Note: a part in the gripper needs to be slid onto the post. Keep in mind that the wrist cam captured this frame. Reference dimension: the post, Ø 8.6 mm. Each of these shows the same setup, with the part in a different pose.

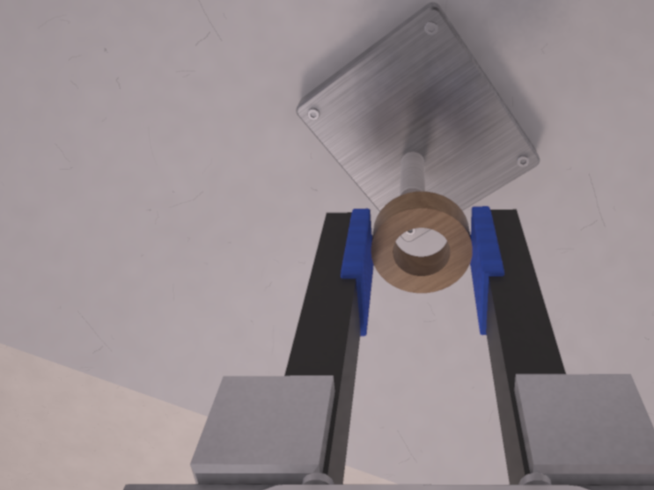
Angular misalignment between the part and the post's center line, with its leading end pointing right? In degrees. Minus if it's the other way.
0

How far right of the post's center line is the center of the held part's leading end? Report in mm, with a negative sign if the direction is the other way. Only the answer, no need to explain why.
2.8
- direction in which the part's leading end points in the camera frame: [0.03, -0.50, 0.87]

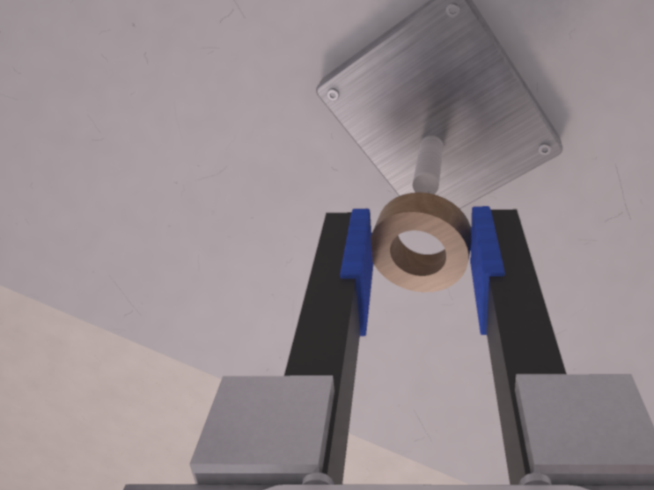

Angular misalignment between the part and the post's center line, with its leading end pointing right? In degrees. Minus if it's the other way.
5

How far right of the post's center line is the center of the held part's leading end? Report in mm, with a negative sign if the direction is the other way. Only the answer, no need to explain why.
1.8
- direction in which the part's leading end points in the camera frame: [0.21, -0.56, 0.80]

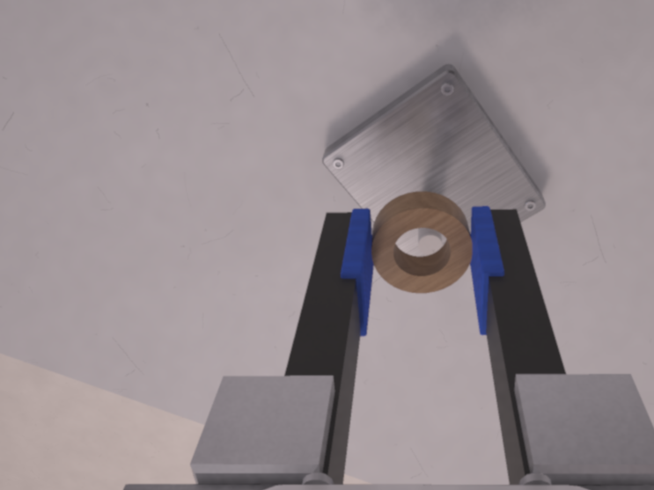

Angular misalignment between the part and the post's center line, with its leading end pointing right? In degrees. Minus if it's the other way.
-2

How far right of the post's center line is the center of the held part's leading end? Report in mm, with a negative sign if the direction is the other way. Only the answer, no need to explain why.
-3.2
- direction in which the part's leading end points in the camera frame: [0.00, -0.50, 0.87]
